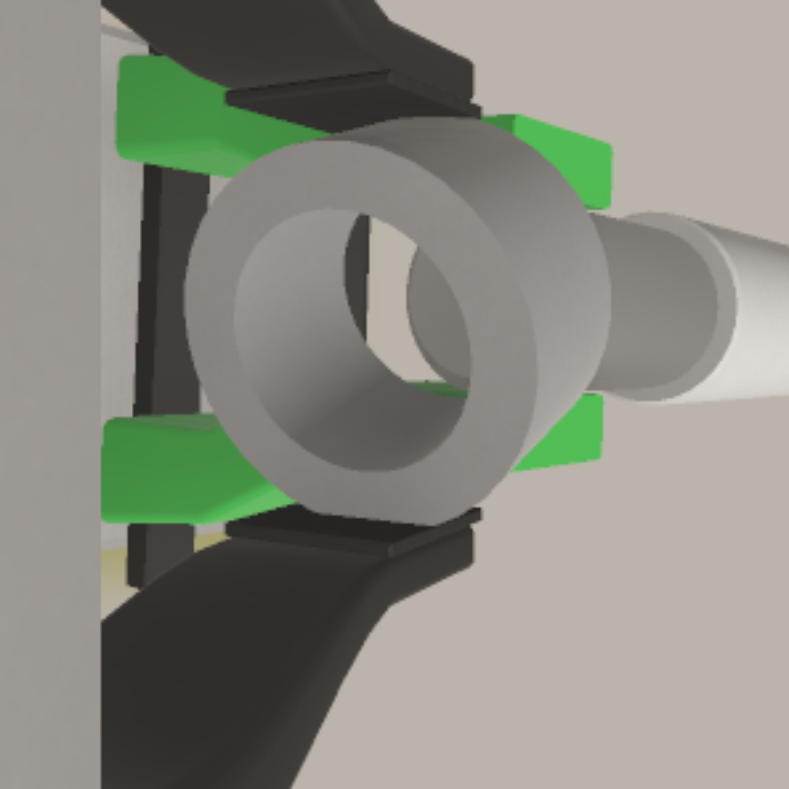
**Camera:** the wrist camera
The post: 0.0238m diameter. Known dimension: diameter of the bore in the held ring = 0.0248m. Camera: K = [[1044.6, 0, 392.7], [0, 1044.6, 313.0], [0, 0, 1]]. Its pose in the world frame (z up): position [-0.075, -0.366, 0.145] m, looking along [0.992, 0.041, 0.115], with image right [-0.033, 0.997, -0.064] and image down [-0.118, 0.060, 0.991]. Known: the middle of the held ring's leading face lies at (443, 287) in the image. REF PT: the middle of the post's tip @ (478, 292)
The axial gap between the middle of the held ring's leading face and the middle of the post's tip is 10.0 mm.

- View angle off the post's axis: 34 degrees
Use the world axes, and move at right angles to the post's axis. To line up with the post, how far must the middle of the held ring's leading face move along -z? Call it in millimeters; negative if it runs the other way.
0
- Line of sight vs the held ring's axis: 30 degrees
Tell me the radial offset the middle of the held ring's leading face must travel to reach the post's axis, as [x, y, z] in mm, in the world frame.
[1.5, -1.7, 0.2]
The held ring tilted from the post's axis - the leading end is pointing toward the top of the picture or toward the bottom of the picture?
Up
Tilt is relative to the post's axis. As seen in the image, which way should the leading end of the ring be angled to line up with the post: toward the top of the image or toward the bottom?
bottom
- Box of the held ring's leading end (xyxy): [299, 113, 611, 448]
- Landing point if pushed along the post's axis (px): (494, 292)
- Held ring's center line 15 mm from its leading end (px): (374, 328)
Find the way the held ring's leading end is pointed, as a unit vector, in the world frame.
[0.85, 0.49, -0.21]
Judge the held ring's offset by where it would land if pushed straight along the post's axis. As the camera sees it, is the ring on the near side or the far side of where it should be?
the near side
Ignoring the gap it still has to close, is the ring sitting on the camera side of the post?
Yes
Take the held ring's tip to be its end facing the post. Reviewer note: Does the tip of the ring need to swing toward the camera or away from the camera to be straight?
The tip needs to swing 10° toward the camera.
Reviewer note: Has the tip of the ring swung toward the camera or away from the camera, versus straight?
The tip has swung 10° away from the camera.
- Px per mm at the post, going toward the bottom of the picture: 8.7
